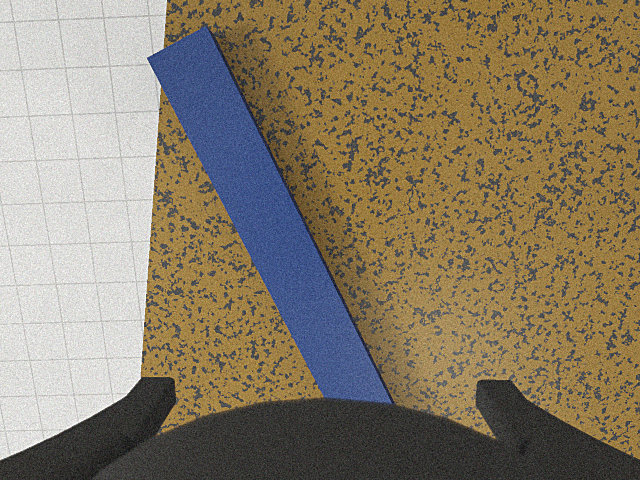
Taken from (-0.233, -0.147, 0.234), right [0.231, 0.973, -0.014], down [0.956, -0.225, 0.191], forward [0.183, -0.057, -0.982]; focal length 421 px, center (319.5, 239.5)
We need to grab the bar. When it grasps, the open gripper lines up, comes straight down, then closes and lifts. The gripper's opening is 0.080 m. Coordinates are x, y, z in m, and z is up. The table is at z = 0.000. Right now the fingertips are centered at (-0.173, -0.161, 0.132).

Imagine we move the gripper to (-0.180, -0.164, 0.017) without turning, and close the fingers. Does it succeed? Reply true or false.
false
